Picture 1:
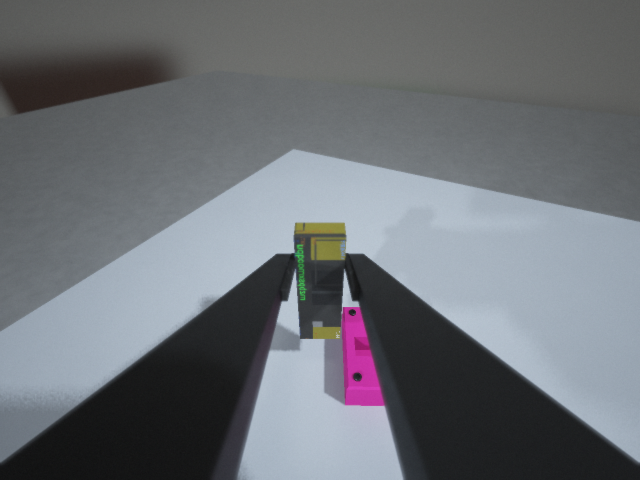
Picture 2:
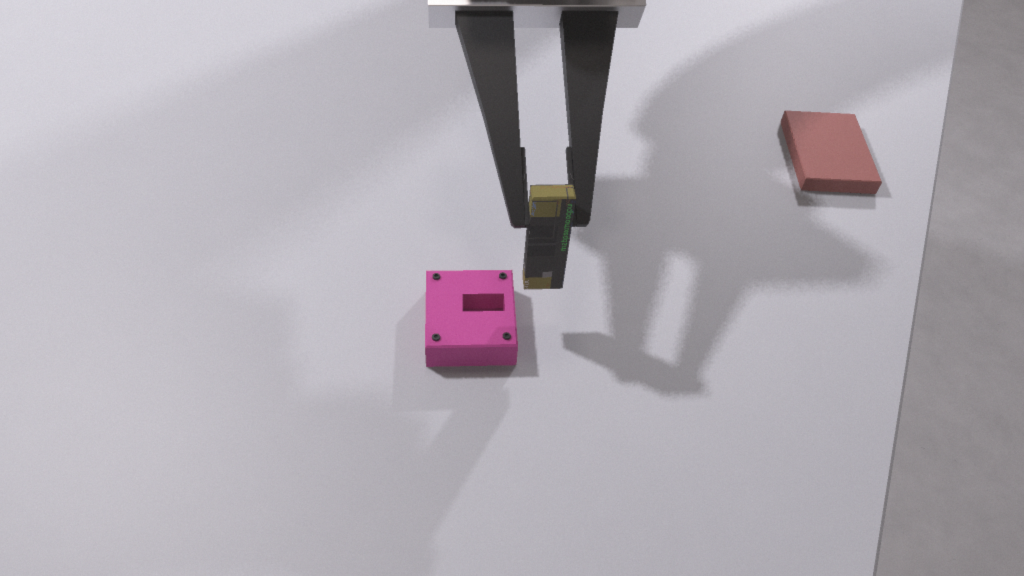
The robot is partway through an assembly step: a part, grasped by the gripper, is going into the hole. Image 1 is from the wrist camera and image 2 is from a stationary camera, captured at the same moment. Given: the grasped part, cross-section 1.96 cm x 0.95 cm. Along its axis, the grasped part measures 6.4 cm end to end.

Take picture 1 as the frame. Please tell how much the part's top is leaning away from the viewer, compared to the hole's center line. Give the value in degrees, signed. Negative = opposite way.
0
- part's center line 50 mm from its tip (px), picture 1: [319, 256]
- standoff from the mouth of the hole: 13.5 mm
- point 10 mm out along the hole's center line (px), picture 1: [377, 335]
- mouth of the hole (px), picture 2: [483, 302]
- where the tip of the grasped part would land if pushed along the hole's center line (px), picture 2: [540, 299]
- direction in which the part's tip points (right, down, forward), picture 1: [0.00, 0.79, 0.61]
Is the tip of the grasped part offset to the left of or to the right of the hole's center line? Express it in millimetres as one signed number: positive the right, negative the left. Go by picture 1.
-29.0
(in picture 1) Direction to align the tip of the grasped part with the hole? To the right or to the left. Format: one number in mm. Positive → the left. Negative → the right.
-29.0
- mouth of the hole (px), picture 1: [375, 346]
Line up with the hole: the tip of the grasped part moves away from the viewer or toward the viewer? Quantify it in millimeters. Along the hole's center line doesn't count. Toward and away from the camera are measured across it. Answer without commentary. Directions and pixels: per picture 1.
away, 5.0 mm
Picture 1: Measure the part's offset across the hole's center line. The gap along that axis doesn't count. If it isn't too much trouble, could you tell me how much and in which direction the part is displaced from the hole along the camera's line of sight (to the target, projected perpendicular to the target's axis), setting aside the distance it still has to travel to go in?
5.0 mm toward the camera
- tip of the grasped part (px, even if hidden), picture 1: [319, 331]
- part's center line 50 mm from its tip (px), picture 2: [550, 212]
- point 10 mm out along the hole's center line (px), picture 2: [484, 289]
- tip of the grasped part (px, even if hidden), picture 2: [542, 283]
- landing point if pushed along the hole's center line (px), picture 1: [319, 347]
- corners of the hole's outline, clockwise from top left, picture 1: [354, 336], [393, 337], [397, 356], [355, 356]
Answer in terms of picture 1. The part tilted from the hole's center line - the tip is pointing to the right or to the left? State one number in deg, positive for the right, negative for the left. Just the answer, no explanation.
0
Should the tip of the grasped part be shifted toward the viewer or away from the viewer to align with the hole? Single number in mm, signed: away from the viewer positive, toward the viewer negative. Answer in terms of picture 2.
-4.5
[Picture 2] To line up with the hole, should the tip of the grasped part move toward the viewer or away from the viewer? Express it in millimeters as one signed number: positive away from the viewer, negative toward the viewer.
-4.5
